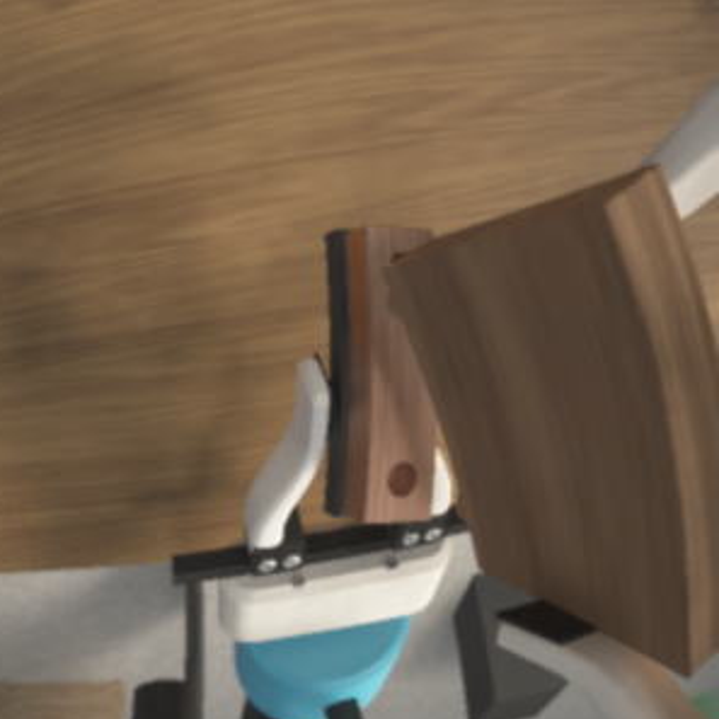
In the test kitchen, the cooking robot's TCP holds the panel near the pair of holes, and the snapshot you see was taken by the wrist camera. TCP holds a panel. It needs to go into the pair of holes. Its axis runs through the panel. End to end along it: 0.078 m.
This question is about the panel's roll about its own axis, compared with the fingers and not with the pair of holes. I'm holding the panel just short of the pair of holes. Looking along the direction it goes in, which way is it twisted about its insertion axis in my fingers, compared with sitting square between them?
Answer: Counterclockwise

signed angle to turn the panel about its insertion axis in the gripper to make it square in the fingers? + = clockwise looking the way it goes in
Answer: +25.5°

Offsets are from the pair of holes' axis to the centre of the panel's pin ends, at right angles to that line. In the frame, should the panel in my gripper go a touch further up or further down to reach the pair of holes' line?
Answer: up

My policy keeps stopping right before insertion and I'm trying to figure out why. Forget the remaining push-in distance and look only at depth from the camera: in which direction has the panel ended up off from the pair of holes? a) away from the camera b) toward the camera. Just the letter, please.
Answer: a

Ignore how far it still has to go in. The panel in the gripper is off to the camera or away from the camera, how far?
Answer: Away from the camera, 3 mm.

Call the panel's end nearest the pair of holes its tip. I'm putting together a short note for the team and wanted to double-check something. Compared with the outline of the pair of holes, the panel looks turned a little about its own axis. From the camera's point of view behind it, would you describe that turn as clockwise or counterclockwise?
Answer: Counterclockwise

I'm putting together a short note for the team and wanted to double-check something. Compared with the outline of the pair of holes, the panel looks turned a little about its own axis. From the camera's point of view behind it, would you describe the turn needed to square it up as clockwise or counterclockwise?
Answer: Clockwise

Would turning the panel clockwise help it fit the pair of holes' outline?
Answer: Yes.
